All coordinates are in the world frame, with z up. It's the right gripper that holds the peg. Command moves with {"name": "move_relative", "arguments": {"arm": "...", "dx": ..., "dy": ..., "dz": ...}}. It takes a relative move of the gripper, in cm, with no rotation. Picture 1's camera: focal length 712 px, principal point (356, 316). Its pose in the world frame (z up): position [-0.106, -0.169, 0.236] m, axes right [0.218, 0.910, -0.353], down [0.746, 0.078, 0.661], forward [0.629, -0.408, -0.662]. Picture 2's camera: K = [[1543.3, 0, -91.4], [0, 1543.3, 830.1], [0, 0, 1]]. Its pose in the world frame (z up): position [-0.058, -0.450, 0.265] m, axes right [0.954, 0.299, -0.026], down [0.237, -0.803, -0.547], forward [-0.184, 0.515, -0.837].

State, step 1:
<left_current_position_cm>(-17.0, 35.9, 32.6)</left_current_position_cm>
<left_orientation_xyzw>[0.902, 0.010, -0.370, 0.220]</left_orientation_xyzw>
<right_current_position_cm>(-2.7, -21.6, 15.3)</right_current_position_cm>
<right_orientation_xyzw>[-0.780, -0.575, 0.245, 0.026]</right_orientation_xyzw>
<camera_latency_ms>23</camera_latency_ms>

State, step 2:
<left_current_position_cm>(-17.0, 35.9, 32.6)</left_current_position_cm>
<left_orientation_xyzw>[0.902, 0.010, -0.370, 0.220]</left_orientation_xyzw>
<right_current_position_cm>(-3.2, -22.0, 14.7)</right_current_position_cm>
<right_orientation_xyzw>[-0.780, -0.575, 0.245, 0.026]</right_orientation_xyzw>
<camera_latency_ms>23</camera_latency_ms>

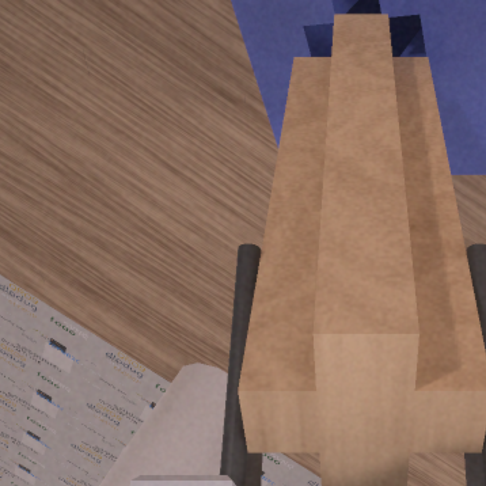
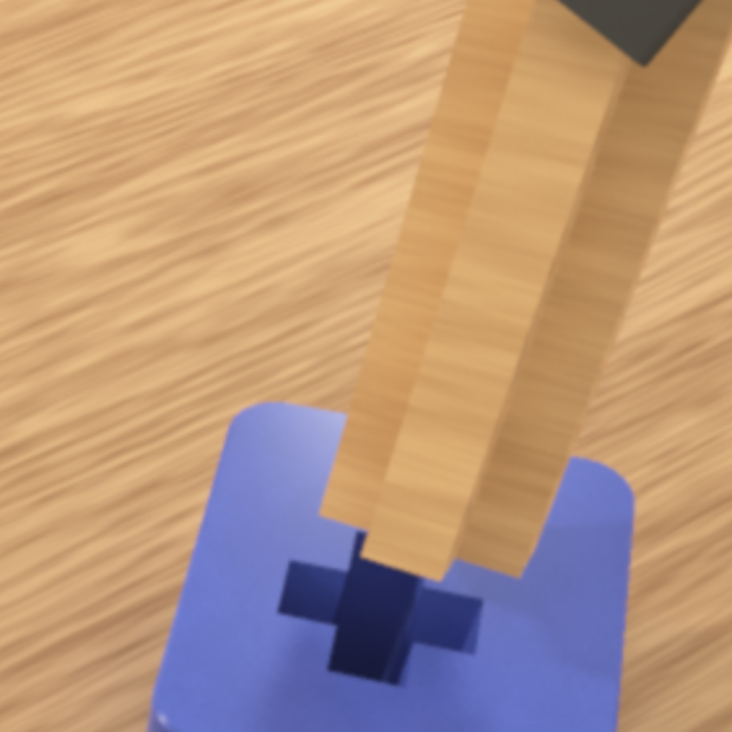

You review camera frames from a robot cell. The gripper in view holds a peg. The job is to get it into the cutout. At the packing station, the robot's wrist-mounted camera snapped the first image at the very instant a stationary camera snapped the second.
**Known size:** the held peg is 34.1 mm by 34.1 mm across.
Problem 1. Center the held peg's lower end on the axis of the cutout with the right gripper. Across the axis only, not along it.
{"name": "move_relative", "arguments": {"arm": "right", "dx": -0.4, "dy": -0.4, "dz": 0.0}}

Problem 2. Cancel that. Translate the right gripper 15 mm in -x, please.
{"name": "move_relative", "arguments": {"arm": "right", "dx": -1.5, "dy": 0.0, "dz": 0.0}}
